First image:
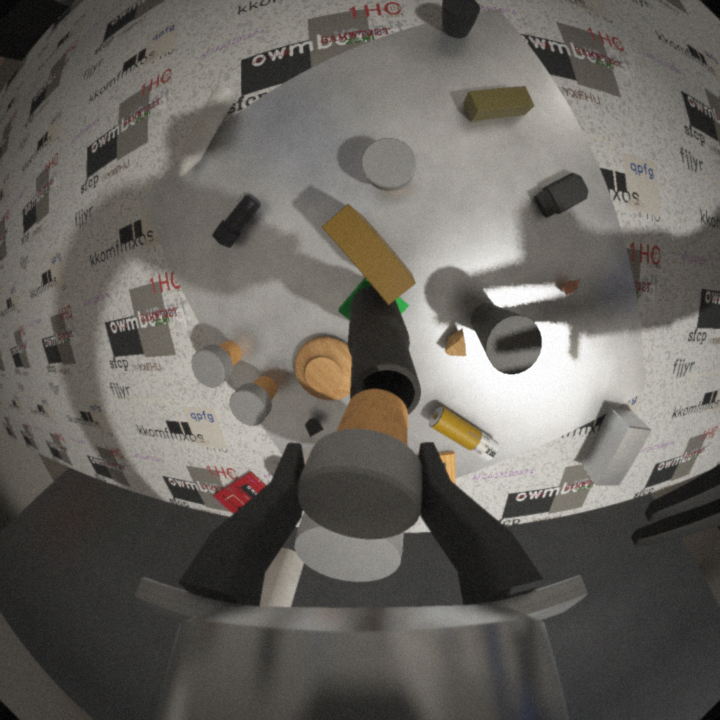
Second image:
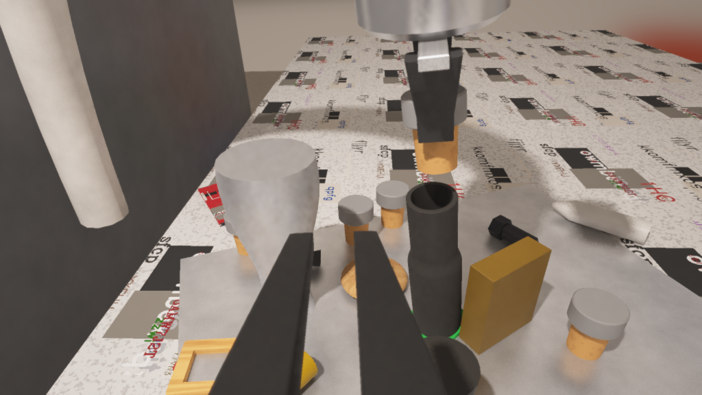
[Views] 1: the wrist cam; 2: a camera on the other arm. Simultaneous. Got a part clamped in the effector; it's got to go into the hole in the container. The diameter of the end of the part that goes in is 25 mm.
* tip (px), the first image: (377, 414)
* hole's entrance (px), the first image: (385, 395)
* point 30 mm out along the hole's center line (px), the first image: (391, 442)
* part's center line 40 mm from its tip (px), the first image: (358, 501)
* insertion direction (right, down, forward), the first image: [0.00, -0.46, 0.89]
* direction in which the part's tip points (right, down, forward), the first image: [0.17, -0.47, 0.87]
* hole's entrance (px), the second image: (431, 196)
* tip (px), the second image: (437, 165)
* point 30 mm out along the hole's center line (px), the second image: (429, 154)
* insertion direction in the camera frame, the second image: [0.16, 0.77, 0.62]
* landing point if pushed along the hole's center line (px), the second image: (437, 191)
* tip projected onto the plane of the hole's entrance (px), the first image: (374, 388)

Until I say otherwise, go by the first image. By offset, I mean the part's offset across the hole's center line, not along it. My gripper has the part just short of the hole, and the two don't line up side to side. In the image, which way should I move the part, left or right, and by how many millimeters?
Right, 4.3 mm

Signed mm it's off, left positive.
4.3 mm

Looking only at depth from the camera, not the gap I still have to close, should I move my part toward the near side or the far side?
Toward the far side.

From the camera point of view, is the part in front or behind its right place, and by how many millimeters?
In front, 4.4 mm

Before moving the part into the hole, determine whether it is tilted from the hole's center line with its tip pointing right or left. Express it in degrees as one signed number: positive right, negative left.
10

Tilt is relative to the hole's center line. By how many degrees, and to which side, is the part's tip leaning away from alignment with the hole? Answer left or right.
10 degrees, right
